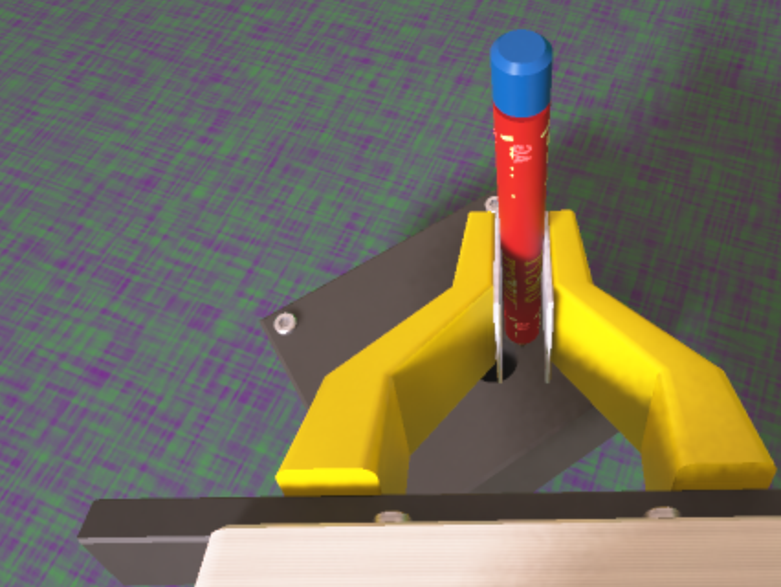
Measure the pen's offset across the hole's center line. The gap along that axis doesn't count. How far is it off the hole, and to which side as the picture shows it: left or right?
7.3 mm to the right
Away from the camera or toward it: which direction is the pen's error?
Away from the camera.
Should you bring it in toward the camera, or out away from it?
In toward the camera
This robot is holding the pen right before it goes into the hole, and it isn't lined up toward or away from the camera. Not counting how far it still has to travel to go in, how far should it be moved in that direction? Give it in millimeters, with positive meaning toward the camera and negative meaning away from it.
+2.8 mm
